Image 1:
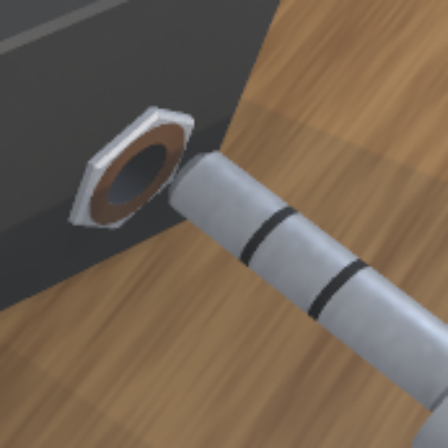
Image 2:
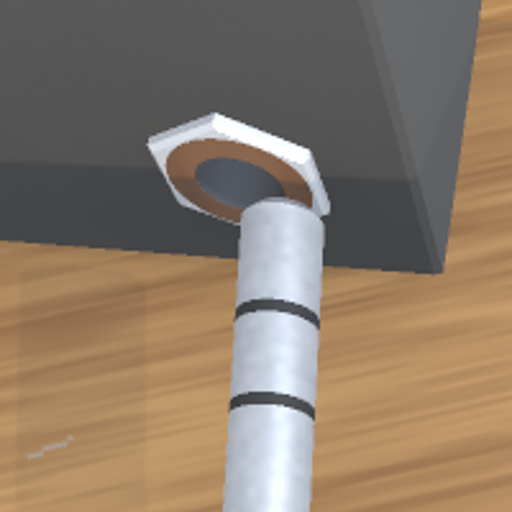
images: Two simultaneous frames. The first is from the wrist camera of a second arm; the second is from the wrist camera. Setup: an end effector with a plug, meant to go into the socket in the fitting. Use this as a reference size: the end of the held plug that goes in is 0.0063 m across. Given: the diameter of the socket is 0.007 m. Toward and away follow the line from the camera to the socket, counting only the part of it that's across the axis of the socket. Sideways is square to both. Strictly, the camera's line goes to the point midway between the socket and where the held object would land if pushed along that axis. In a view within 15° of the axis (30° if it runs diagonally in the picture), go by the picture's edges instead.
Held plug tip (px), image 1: (187, 173)
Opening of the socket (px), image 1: (137, 174)
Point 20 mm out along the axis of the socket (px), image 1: (307, 312)
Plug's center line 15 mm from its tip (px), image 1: (320, 276)
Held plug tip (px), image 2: (283, 212)
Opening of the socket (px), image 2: (240, 184)
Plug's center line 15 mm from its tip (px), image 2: (273, 390)
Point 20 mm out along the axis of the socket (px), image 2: (197, 412)
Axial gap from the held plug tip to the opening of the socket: 2 mm
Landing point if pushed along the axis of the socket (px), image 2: (288, 187)
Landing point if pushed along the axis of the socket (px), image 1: (168, 158)
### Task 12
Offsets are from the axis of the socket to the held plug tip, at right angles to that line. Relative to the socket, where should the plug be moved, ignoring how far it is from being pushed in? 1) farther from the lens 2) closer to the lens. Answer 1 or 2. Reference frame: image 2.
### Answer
1
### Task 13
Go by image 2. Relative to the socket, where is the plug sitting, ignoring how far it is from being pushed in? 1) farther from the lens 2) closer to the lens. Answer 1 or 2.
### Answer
2
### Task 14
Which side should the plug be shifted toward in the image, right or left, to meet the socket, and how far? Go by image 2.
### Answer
Left, 4 mm
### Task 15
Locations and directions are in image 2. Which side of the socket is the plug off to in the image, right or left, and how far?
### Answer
Right, 4 mm
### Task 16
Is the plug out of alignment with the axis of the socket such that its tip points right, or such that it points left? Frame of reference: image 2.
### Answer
Left
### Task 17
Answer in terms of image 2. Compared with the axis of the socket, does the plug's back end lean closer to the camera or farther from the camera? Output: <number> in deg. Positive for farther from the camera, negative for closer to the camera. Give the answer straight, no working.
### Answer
2
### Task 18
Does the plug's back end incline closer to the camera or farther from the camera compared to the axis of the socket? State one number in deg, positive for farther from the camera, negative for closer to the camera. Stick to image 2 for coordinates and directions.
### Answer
2
